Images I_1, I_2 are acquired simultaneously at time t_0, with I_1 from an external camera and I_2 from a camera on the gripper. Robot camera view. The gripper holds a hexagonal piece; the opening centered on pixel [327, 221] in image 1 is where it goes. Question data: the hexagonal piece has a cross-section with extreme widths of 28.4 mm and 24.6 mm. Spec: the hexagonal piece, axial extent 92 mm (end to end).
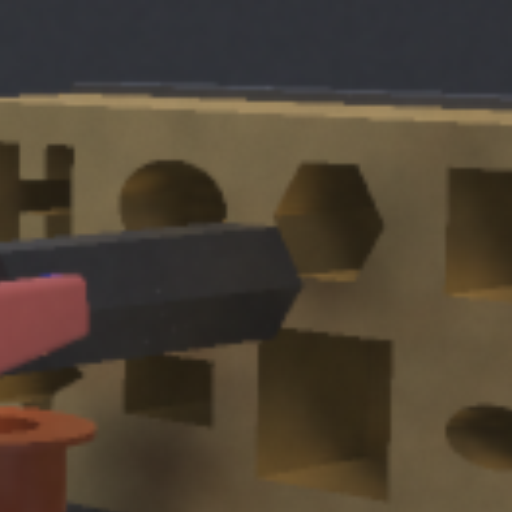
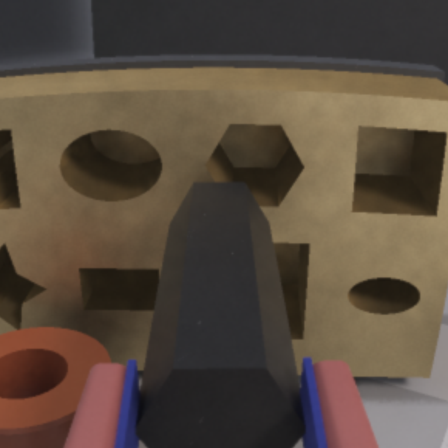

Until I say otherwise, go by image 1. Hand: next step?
Tilt the hexagonal piece's back end 3 deg to the far side, pivoting on its tip. Shift the hexagonal piece 11 mm toward the top of the picture and 12 mm to the near side. Then slide it straight in.
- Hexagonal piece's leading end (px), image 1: [248, 280]
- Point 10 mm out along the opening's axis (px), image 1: [298, 224]
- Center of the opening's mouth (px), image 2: [254, 166]
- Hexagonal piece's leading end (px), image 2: [219, 223]
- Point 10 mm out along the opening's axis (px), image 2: [254, 176]
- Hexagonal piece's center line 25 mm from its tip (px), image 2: [219, 259]
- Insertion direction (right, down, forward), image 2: [0.06, -0.55, 0.83]
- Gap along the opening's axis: 14 mm
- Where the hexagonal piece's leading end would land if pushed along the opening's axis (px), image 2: [221, 205]
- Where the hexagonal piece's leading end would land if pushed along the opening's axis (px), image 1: [289, 275]

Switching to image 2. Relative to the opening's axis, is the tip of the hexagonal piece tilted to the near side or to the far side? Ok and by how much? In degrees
1 deg to the far side

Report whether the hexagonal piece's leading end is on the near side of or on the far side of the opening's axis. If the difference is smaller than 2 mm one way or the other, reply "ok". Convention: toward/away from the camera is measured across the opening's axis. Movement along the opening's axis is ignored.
Far side
